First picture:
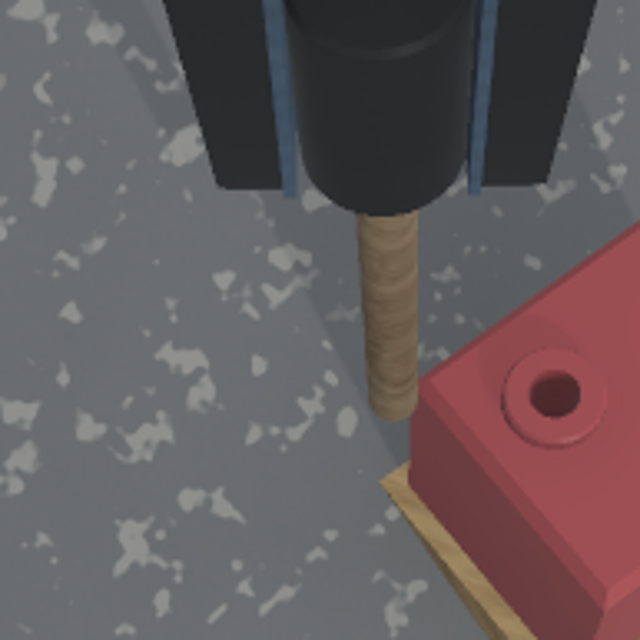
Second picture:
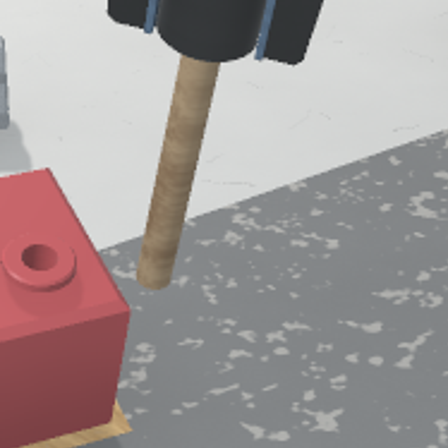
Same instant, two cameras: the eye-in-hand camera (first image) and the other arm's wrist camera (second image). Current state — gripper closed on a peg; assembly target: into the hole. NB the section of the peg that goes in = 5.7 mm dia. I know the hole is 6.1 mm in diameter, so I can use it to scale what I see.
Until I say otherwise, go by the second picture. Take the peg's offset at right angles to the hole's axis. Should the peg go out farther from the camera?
Yes
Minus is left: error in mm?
18.7 mm
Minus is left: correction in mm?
-18.7 mm
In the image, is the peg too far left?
No
